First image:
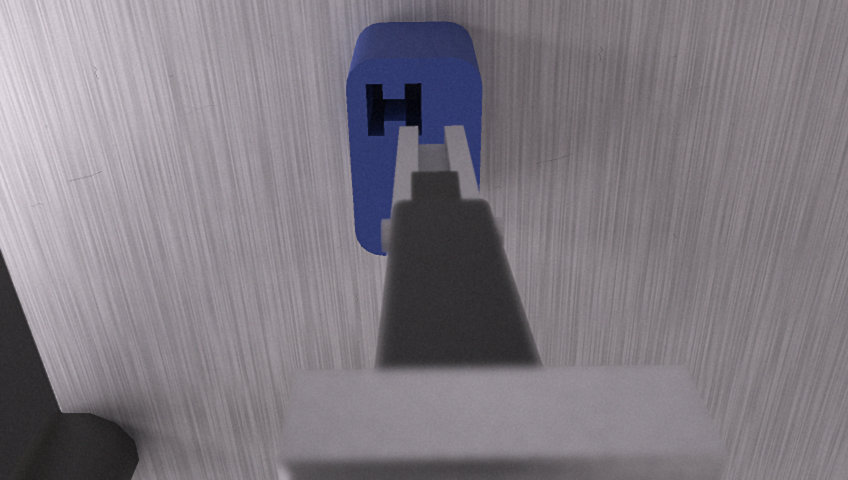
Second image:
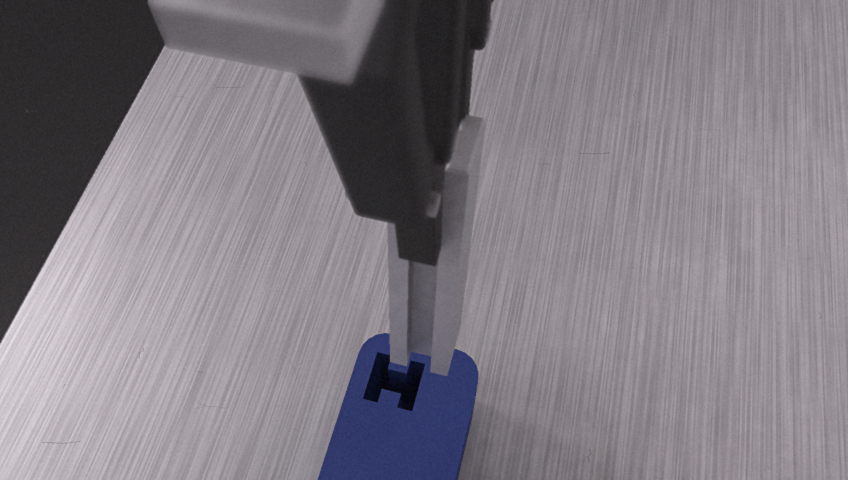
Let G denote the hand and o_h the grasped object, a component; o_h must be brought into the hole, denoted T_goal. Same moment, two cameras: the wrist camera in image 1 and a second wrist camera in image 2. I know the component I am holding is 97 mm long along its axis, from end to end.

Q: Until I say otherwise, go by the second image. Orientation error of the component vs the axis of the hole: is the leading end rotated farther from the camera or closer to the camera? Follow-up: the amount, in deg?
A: closer, 7.4°
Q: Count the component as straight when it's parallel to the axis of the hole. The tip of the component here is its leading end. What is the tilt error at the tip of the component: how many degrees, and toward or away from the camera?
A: 7.4° toward the camera
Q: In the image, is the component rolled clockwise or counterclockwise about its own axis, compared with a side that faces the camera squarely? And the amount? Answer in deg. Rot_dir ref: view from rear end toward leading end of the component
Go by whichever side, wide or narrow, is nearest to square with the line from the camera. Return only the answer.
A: clockwise, 11.7°
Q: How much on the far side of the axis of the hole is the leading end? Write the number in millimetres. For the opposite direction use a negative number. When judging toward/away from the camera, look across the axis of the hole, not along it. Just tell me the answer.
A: -3.4
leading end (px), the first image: [431, 156]
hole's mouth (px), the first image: [394, 110]
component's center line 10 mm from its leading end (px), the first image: [432, 165]
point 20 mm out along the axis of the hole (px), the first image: [392, 131]
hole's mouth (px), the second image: [394, 381]
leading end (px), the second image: [425, 345]
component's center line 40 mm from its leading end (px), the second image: [429, 276]
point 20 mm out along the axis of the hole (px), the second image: [392, 362]
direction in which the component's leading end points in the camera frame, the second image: [-0.03, 0.61, 0.79]
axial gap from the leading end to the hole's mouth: 42.3 mm
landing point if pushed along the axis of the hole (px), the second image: [426, 387]
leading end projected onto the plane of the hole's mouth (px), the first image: [429, 107]
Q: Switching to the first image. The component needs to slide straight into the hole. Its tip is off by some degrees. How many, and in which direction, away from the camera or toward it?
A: 7.8 degrees, away from the camera.
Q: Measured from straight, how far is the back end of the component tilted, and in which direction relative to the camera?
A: 7.8°, toward the camera
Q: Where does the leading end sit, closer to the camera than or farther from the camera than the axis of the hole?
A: closer
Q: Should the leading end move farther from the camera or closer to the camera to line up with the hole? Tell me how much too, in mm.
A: farther, 1.2 mm
